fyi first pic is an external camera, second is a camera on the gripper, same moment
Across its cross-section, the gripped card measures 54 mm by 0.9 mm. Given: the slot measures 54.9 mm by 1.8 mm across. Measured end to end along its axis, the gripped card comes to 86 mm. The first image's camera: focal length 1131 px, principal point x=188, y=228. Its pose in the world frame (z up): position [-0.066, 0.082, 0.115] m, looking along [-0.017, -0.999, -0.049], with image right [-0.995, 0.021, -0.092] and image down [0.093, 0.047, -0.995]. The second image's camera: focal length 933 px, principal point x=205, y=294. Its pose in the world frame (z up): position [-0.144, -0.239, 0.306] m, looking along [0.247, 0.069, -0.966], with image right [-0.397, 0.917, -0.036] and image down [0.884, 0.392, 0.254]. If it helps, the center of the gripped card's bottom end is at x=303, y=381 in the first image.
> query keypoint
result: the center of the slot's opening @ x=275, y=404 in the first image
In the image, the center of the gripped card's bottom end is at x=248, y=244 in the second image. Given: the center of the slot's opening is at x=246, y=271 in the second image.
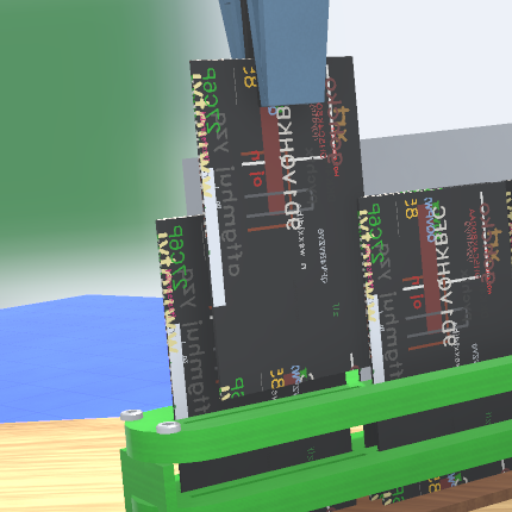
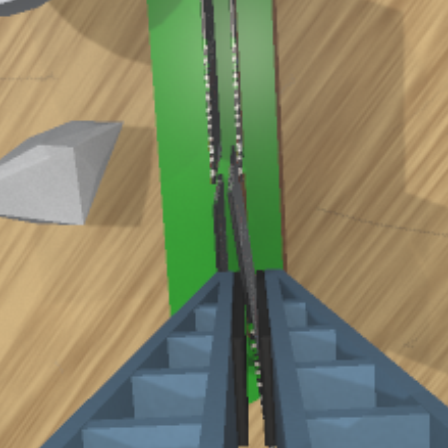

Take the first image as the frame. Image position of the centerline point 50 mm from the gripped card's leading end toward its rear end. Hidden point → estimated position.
x=286, y=194

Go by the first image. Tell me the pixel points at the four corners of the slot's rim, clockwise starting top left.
x=184, y=422, x=356, y=386, x=360, y=387, x=187, y=423

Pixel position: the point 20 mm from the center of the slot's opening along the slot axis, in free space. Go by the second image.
x=247, y=289

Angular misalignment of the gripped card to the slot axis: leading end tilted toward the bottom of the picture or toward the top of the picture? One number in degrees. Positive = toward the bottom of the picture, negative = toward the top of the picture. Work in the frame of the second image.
0

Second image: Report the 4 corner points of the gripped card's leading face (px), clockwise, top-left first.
x=232, y=150, x=235, y=150, x=264, y=334, x=261, y=334

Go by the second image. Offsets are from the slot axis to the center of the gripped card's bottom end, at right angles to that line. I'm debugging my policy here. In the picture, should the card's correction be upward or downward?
Downward

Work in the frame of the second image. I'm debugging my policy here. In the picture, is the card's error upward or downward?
Upward

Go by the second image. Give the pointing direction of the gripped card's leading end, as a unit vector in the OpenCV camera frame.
[0.04, -0.25, 0.97]

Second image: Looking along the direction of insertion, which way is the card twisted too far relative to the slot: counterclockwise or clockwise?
counterclockwise

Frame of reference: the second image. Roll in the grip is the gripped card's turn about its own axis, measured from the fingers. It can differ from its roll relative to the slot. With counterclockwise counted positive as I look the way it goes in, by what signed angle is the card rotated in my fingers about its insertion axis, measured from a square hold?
6°

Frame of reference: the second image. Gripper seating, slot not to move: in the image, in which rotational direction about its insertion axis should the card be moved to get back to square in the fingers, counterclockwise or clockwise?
Clockwise

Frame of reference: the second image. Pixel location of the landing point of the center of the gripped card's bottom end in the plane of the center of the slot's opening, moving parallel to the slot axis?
x=248, y=241

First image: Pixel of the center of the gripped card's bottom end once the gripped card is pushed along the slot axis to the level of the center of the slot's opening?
x=304, y=398

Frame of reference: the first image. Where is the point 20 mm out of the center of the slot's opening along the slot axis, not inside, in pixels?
x=268, y=328

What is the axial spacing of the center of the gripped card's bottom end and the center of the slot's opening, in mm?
4.6 mm
